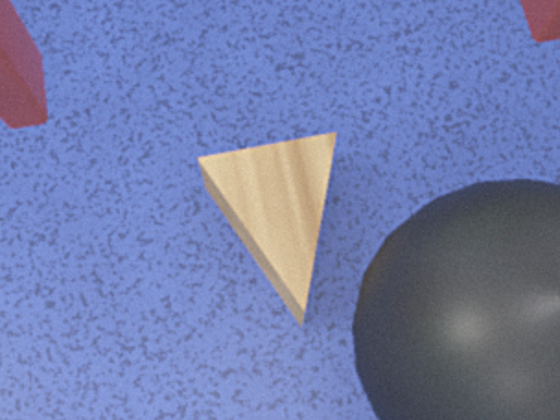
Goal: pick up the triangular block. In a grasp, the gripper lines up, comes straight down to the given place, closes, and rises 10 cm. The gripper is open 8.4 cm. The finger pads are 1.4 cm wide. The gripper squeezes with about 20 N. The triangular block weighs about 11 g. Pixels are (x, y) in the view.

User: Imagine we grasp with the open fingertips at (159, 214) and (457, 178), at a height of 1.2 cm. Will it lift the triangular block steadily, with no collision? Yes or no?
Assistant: Yes
